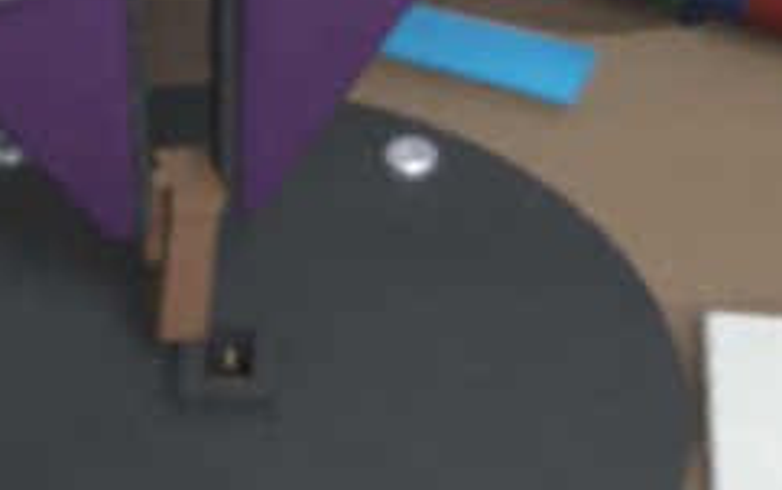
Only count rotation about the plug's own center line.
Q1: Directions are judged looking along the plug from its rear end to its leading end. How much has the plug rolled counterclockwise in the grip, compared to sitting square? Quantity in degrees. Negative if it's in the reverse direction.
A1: 1
